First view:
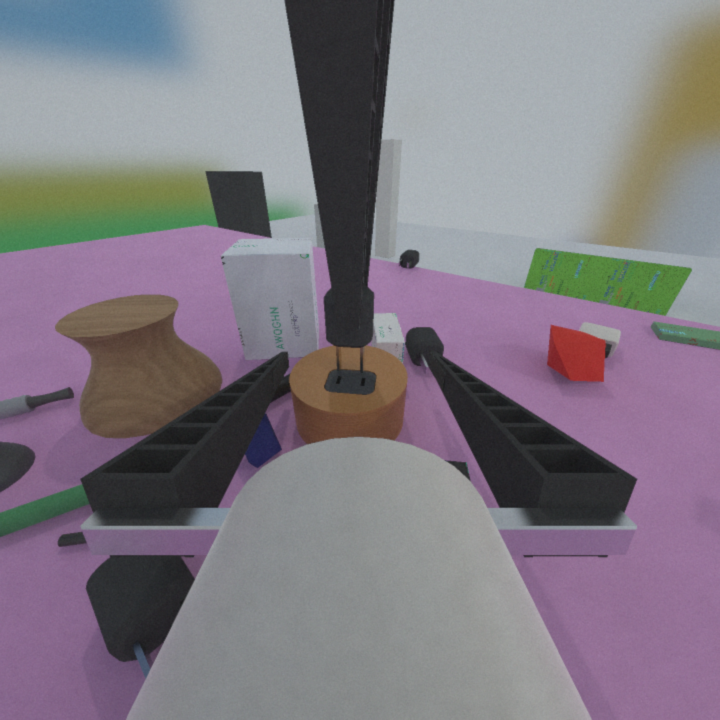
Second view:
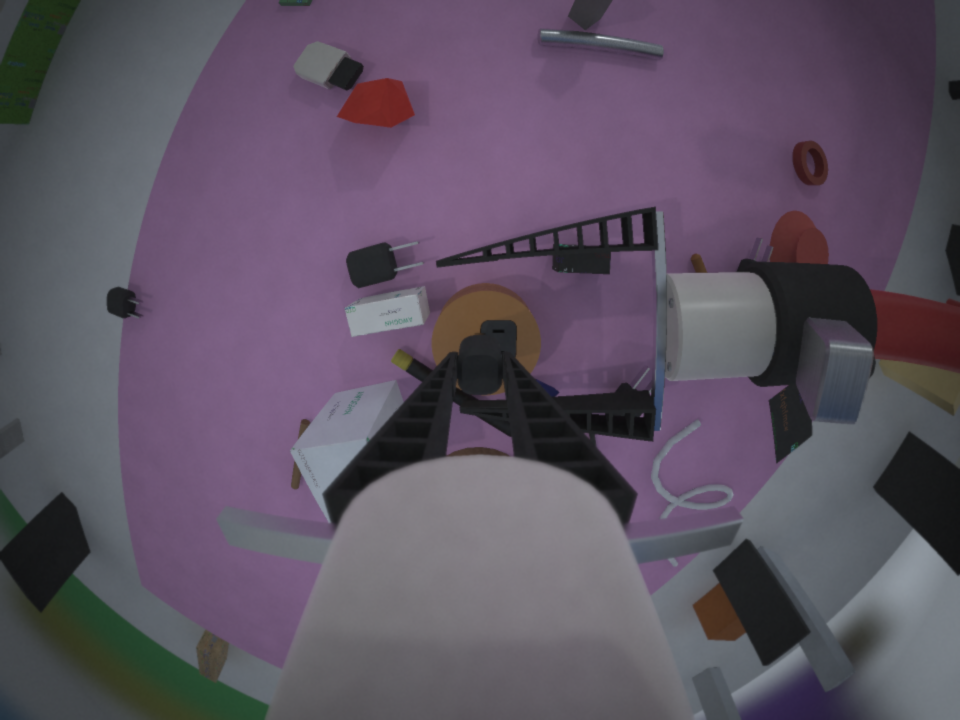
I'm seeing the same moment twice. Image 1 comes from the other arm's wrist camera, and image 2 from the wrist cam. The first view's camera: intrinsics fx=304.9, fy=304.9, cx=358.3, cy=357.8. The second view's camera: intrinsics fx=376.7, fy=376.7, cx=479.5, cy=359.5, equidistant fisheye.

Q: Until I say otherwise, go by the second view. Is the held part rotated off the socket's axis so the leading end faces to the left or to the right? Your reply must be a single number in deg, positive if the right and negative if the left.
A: 0
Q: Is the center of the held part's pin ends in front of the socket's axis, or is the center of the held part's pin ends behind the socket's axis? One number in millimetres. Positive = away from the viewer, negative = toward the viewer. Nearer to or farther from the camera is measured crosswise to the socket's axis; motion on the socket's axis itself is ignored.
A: 0.7
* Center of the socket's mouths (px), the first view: [350, 380]
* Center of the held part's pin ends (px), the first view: [350, 369]
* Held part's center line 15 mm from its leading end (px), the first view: [350, 345]
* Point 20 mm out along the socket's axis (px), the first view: [350, 347]
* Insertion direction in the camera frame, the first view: [0.00, 0.84, 0.54]
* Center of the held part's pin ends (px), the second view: [480, 344]
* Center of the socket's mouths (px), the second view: [498, 341]
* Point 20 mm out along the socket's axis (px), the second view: [500, 353]
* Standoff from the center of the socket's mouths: 0.2 mm
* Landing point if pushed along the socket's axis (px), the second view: [480, 344]
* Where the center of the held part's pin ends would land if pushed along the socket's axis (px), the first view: [350, 369]
